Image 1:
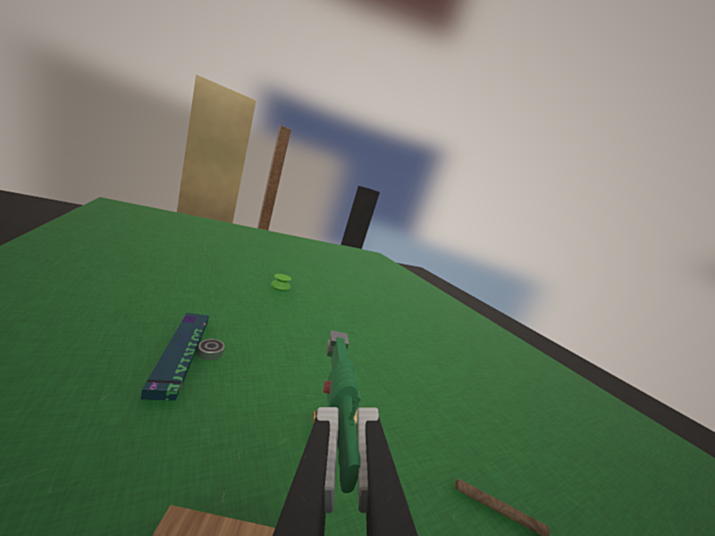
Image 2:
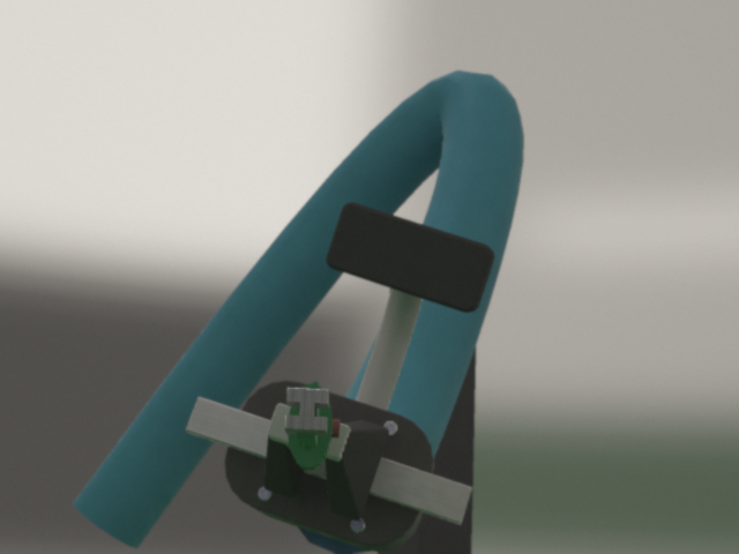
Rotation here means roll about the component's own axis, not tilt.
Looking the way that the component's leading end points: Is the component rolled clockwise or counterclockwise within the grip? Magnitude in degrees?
Clockwise, 16°
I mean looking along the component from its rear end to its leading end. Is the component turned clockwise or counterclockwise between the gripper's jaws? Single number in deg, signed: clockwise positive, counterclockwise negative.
+16
